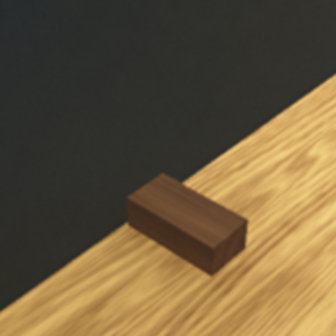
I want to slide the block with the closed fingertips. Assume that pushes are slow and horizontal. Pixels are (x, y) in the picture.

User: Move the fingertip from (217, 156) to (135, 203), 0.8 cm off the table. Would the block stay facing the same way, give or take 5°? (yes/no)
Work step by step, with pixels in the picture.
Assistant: In the picture, it goes mostly left.
The center of mass is at (186, 222).
The push's line passes above the center of mass.
Pushing left, above the center of mass, turns it counterclockwise.
Answer: no
